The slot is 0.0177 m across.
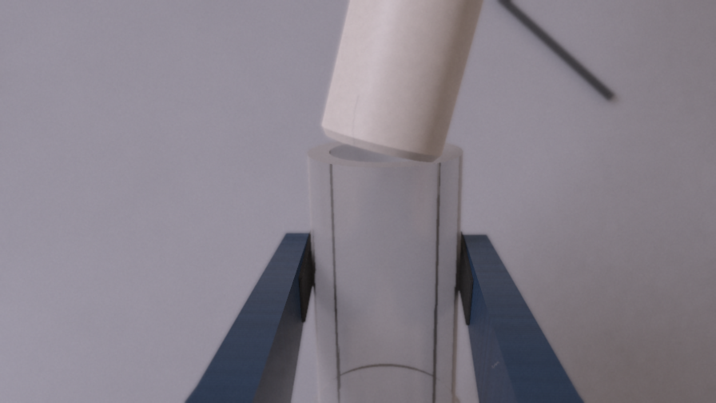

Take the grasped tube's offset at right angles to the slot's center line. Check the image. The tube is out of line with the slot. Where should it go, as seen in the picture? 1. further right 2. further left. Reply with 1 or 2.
1
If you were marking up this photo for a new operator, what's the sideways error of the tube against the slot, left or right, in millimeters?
Left, 1 mm
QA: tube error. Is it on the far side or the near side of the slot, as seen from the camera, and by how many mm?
Near side, 20 mm
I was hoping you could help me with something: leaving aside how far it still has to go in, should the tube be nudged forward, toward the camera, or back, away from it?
back
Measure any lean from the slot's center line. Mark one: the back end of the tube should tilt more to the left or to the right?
left
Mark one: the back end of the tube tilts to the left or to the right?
right
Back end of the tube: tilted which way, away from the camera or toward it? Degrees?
Away from the camera, 5°
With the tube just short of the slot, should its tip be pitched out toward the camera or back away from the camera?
Back away from the camera
